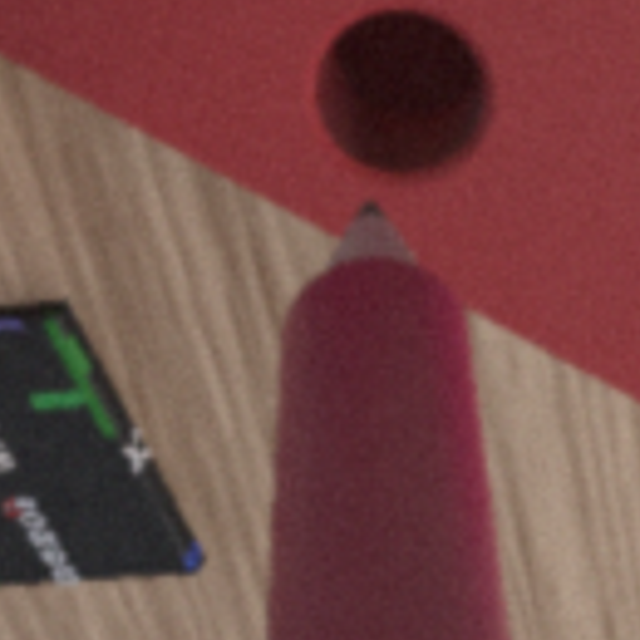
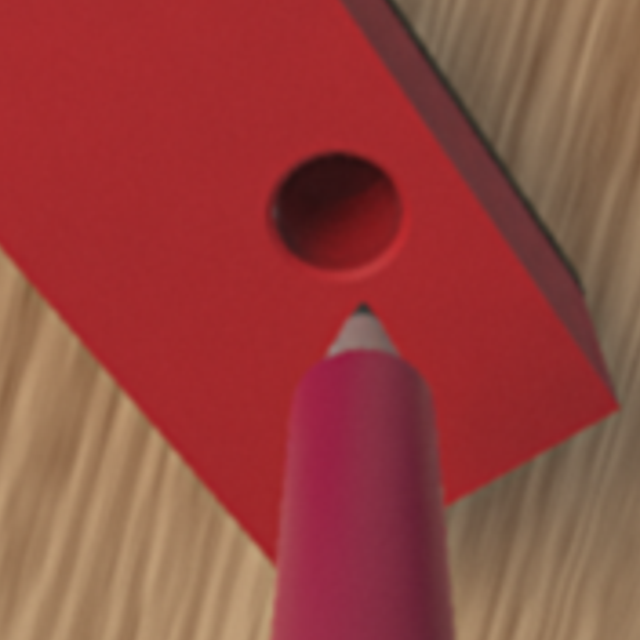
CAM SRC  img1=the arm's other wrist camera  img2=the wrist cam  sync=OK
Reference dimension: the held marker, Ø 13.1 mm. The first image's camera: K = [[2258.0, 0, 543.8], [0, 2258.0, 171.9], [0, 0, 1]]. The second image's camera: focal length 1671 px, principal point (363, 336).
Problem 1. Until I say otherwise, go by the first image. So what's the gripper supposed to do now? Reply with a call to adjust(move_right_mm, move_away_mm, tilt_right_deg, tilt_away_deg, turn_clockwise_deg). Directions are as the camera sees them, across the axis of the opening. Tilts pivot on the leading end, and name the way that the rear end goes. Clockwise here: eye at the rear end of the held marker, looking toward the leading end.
adjust(0.5, -2.5, -5, -3, 0)
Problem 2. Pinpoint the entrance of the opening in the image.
(399, 95)
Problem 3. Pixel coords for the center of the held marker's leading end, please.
(369, 207)
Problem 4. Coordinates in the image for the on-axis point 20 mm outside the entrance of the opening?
(387, 156)
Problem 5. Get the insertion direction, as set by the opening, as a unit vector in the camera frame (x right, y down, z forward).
[-0.01, -0.28, 0.96]
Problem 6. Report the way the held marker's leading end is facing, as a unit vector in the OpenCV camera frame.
[-0.09, -0.35, 0.93]
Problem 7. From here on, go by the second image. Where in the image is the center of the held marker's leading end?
(363, 308)
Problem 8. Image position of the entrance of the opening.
(338, 216)
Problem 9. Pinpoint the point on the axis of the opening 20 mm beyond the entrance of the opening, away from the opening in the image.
(342, 293)
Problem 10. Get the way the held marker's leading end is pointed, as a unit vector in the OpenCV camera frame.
[0.00, -0.39, 0.92]
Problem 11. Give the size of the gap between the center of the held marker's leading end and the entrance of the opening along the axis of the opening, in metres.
0.0266
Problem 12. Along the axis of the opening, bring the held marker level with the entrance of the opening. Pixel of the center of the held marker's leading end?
(355, 204)
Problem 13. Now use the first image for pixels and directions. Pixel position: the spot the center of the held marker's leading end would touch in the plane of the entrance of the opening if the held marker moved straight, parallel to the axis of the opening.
(388, 120)
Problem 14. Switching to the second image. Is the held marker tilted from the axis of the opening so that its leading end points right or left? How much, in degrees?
2° right
